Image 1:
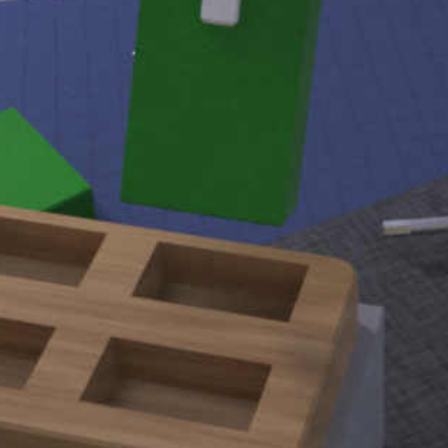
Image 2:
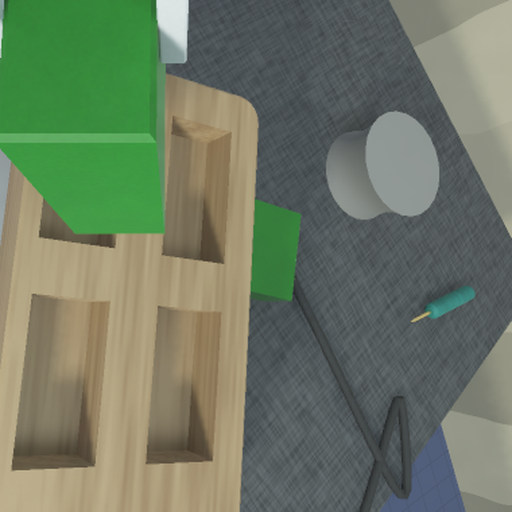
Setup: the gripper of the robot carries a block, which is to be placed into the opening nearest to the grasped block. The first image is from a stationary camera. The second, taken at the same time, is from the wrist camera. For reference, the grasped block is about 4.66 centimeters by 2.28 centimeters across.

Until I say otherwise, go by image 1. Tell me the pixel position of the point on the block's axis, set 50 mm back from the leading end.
x=228, y=33
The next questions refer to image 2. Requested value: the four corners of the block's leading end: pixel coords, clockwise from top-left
x=85, y=70, x=162, y=70, x=161, y=231, x=79, y=231
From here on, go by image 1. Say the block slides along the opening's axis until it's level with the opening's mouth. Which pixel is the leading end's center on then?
x=216, y=279
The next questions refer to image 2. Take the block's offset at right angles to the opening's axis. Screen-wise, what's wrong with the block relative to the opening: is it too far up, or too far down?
It's too far down on the screen.
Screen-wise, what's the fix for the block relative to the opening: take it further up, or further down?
Take it further up on the screen.
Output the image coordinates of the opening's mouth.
x=86, y=166
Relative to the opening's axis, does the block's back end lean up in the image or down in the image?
Up
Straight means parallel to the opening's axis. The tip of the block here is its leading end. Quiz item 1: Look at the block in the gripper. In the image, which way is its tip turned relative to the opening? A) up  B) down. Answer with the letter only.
B
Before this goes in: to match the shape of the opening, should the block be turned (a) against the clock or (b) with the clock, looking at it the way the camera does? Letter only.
b
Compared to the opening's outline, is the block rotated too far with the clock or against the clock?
against
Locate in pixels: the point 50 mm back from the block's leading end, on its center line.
x=96, y=51
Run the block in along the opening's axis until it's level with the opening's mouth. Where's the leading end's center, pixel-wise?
x=85, y=171
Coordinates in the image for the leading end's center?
x=122, y=148
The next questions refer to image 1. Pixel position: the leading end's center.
x=209, y=206
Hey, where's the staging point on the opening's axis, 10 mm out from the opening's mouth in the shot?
x=218, y=255
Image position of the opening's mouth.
x=221, y=280
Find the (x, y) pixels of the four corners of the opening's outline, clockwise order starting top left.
x=158, y=241, x=309, y=265, x=288, y=322, x=130, y=296
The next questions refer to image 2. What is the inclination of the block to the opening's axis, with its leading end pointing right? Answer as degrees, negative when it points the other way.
+28
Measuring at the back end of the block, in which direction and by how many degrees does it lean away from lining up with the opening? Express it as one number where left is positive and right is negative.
+28°
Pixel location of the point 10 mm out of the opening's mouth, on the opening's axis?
x=97, y=159
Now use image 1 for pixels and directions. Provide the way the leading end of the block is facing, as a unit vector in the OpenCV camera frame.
[-0.12, 0.98, 0.14]
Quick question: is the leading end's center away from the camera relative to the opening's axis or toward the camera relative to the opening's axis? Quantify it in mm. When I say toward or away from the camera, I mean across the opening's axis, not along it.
Away, 0.6 mm
